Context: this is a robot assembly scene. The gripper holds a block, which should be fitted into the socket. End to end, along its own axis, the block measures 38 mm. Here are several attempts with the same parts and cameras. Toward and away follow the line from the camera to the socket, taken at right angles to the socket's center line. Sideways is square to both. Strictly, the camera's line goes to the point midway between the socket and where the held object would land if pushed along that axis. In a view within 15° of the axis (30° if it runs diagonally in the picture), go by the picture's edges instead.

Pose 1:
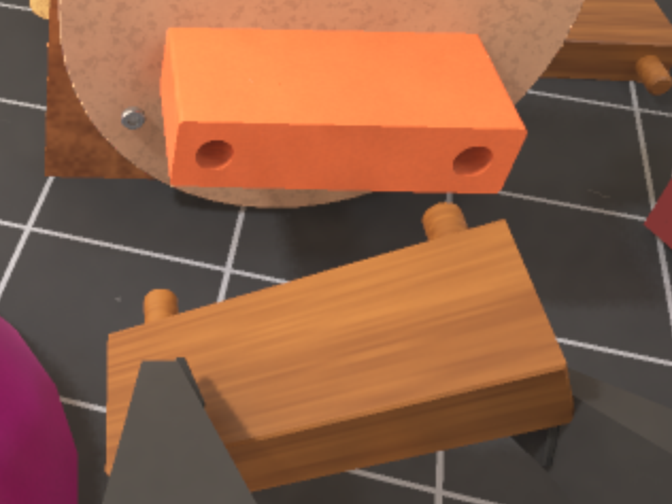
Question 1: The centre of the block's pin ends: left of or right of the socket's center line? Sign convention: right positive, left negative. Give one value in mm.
-11.3
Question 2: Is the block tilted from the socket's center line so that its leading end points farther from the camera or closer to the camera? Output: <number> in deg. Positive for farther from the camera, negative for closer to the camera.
4

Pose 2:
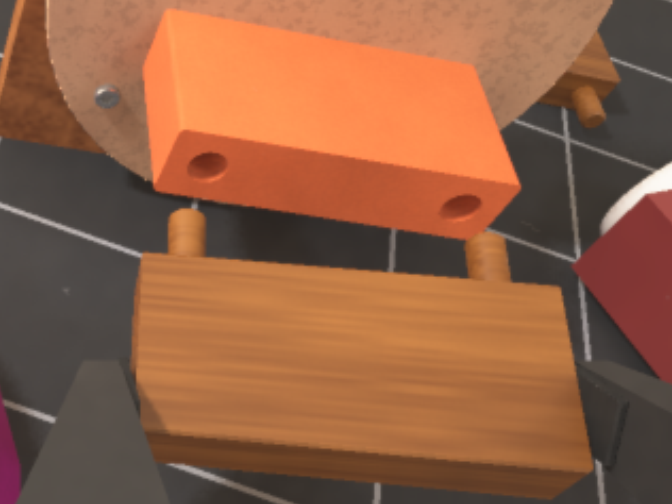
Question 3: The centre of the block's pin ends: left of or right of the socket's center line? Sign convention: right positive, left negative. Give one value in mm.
-1.7
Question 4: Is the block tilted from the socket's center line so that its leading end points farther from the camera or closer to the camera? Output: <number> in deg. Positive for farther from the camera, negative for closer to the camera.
-5
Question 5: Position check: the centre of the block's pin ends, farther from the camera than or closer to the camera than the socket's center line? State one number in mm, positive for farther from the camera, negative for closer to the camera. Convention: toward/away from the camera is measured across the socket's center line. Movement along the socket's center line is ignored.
-6.3

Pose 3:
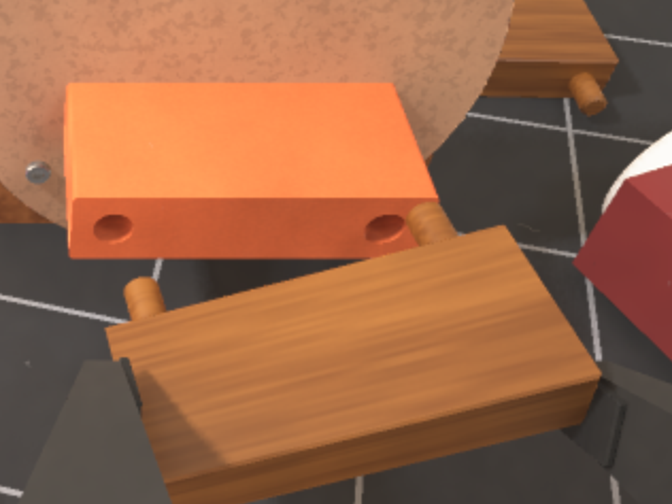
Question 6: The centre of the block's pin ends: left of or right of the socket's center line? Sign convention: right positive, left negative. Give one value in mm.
3.8
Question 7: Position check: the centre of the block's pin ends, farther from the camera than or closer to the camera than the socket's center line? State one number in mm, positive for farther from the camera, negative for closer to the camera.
-2.2

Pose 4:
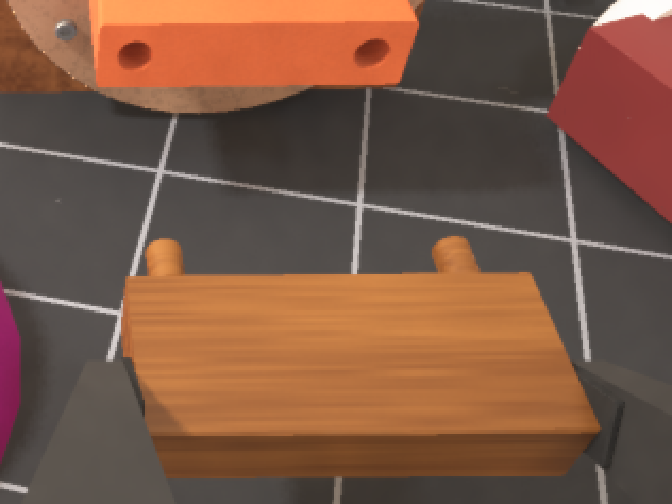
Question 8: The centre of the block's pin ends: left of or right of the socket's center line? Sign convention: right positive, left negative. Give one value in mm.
0.4
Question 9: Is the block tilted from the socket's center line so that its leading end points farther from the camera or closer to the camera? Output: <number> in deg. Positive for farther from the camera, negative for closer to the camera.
0

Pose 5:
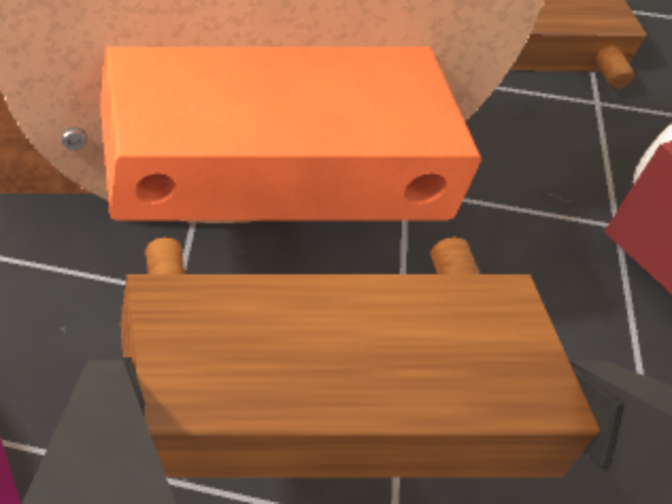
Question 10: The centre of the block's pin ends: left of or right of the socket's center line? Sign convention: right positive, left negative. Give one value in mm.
0.0
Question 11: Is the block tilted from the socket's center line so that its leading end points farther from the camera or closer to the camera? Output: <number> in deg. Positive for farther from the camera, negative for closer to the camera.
0
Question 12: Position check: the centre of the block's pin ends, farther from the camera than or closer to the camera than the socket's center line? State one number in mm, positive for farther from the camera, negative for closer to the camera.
0.0
